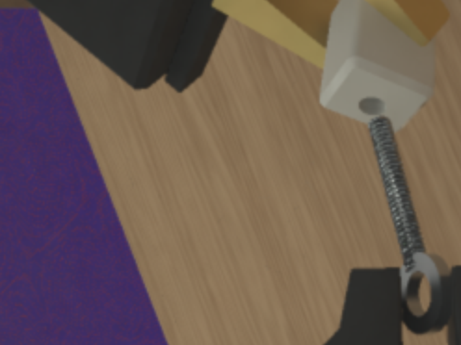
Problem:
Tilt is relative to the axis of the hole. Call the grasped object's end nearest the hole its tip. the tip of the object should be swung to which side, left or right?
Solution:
right
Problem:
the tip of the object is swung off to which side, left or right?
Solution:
left
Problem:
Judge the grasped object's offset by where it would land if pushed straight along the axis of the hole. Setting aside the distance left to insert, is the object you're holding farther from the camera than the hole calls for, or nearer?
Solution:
Nearer
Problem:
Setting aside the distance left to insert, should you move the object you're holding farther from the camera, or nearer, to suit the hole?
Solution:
Farther
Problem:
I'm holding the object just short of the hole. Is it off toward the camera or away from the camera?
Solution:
It's off toward the camera.
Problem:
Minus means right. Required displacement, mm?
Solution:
2 mm
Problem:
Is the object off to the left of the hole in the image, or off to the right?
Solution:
It's off to the right.
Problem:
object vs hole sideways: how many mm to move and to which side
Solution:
2 mm, left
